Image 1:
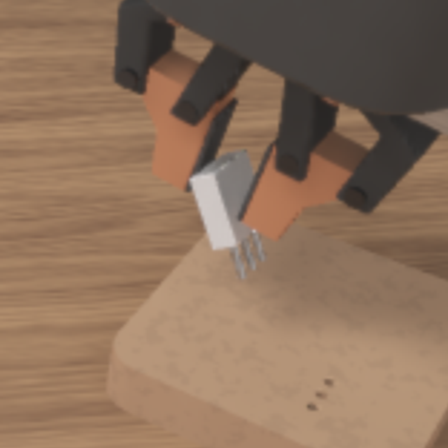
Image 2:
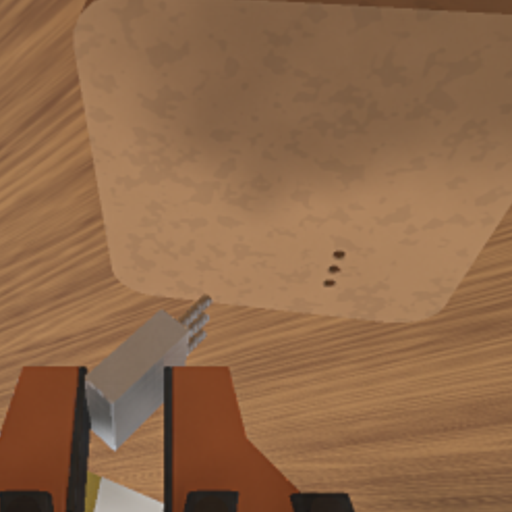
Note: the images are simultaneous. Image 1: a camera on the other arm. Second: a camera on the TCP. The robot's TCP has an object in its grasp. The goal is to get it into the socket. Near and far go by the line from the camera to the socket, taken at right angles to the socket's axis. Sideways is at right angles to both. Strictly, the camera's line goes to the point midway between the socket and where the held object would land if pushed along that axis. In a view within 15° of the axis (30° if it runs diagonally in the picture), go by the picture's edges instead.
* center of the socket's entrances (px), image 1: (321, 394)
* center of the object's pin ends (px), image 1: (252, 268)
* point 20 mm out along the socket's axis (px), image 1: (343, 327)
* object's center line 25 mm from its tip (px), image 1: (219, 167)
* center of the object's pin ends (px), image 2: (205, 316)
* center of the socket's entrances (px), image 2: (334, 270)
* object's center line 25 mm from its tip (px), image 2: (104, 412)
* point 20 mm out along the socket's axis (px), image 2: (336, 359)
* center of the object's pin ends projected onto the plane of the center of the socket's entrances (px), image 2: (215, 231)
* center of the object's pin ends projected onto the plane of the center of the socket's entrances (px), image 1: (236, 332)
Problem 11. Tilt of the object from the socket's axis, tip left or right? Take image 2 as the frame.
right
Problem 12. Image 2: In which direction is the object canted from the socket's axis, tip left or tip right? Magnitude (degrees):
right, 32°
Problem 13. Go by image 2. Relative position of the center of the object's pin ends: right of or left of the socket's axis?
left
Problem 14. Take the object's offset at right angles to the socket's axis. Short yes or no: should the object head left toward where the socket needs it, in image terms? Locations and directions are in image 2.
No
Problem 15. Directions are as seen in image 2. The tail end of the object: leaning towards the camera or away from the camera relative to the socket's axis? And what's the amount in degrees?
towards, 11°
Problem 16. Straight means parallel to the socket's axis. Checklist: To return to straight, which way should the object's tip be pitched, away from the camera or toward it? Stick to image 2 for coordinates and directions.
The tip should be pitched 11° toward the camera.
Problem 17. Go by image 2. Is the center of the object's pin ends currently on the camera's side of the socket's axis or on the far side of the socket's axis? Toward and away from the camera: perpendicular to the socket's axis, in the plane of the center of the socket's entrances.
camera's side
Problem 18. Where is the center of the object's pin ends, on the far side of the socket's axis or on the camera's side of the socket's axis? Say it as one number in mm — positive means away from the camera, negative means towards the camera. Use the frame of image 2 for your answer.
-10.7
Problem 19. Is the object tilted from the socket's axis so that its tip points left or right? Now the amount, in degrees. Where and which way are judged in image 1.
right, 30°
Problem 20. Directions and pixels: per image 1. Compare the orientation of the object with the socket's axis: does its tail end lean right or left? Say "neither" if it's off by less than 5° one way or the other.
left
